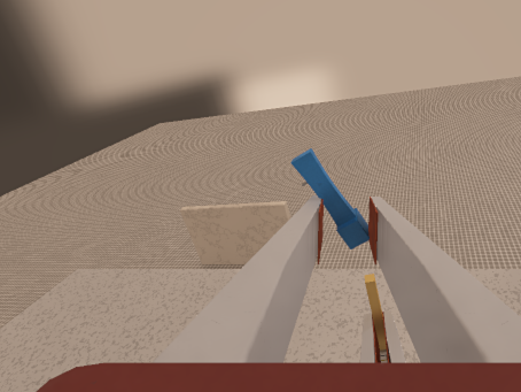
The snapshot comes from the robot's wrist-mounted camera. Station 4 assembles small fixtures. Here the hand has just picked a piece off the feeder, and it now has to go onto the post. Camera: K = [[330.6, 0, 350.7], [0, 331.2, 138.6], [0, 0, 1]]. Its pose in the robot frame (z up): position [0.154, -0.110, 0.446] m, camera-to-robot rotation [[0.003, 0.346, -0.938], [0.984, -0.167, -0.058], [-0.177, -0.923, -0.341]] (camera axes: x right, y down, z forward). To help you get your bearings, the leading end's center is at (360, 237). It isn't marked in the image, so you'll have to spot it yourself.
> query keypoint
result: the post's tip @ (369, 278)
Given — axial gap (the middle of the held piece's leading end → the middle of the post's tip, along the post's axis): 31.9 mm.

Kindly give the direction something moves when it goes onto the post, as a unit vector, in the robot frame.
[0.00, 0.01, -1.00]

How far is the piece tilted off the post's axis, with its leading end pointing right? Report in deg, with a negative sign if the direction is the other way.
+20

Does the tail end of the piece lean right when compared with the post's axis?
No

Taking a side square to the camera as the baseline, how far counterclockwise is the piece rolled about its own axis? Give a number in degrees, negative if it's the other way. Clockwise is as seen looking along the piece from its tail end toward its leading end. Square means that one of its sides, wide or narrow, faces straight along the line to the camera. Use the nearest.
-18

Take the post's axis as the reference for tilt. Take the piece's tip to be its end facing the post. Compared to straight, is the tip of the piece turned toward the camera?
Yes

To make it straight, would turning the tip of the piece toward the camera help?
No

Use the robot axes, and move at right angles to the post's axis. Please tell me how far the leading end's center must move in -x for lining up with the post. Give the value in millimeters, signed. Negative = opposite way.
+5.6

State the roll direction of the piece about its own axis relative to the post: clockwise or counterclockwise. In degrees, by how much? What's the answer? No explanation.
1° counterclockwise

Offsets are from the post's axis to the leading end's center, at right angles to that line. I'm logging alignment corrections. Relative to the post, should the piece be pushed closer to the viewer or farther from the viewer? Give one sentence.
It should be pushed farther from the viewer.

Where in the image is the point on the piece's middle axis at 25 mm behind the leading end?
(334, 201)

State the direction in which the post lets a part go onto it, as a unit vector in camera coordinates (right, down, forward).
[0.19, 0.92, 0.34]

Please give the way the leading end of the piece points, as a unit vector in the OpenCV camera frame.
[0.52, 0.80, 0.29]

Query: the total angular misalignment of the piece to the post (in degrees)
21
